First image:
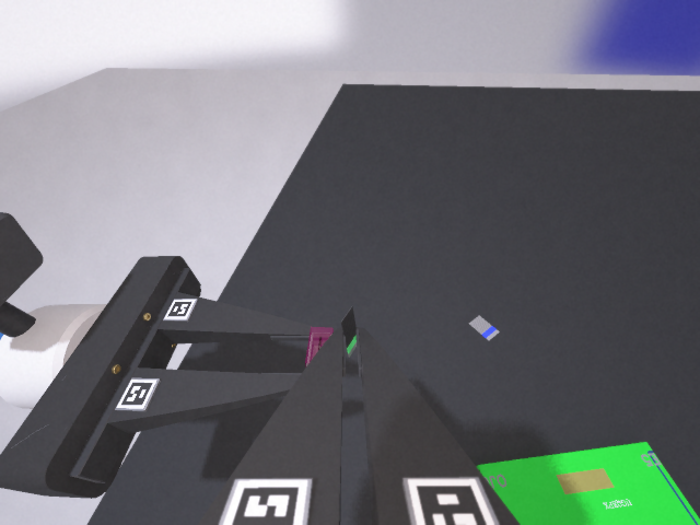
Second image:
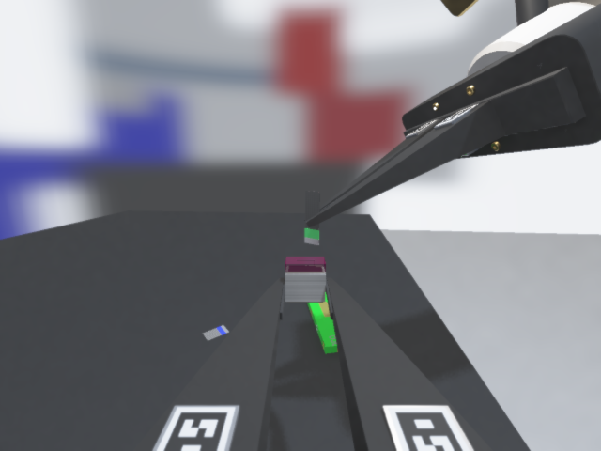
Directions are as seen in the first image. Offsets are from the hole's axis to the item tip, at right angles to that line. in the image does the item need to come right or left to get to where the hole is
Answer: left
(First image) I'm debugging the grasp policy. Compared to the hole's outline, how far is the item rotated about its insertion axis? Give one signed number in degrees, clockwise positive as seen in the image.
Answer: 29°
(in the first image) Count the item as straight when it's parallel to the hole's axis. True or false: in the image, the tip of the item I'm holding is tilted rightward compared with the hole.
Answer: True
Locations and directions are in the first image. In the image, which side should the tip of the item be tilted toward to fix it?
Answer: Left
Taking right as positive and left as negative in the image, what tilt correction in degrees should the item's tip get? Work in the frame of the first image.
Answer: -6°
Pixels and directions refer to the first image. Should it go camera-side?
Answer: No.
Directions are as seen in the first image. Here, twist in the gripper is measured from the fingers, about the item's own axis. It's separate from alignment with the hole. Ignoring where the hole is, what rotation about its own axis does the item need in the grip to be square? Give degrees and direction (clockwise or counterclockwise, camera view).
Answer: 32° counterclockwise
